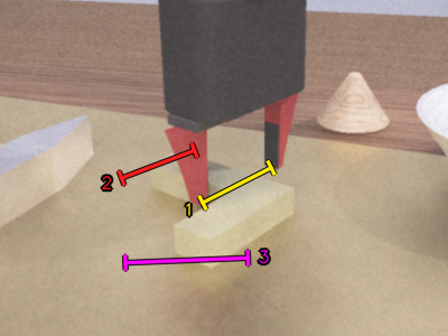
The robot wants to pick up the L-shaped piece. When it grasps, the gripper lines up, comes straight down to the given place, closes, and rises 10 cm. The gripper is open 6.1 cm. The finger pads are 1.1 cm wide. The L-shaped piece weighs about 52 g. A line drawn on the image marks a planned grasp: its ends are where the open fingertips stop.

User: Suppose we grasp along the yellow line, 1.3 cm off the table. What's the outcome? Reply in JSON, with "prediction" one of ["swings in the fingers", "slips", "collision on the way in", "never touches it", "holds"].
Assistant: {"prediction": "holds"}
